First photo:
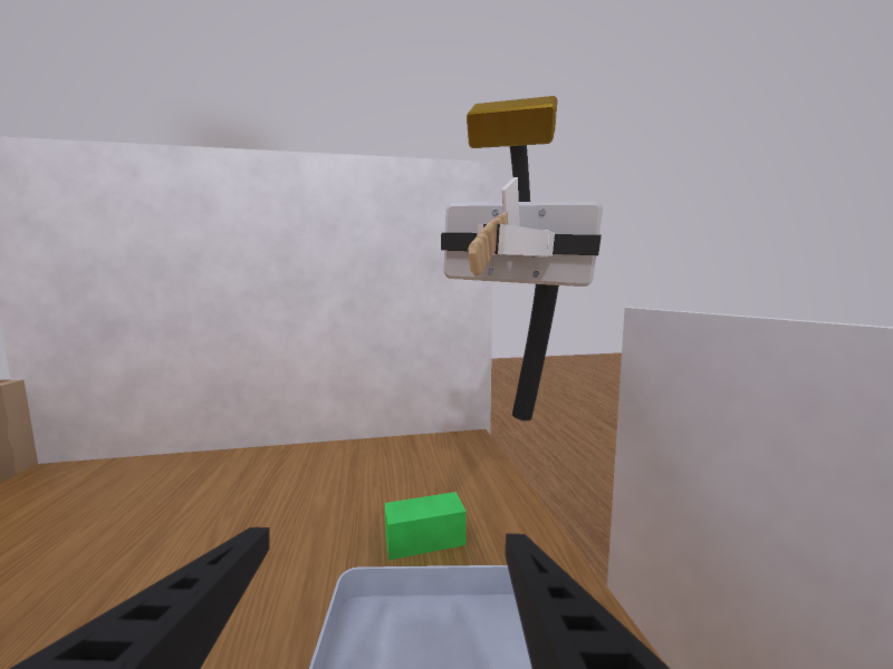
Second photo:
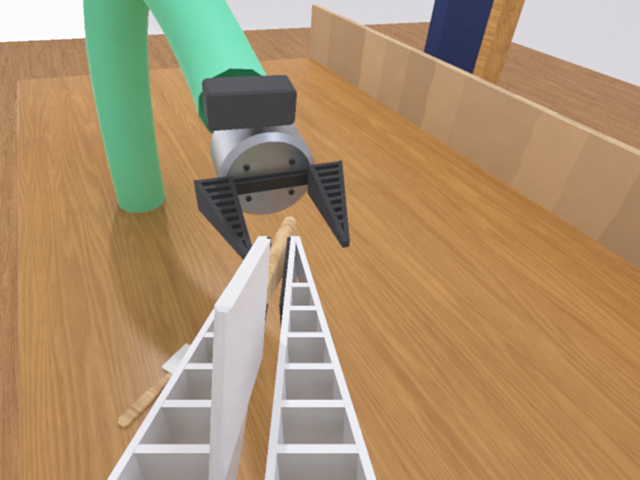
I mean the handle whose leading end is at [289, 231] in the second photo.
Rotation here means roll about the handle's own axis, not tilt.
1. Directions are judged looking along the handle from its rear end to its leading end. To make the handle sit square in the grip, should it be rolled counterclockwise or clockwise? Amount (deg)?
5° counterclockwise
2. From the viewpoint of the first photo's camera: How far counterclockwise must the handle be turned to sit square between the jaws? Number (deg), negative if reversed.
-5
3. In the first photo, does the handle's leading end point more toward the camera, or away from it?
toward
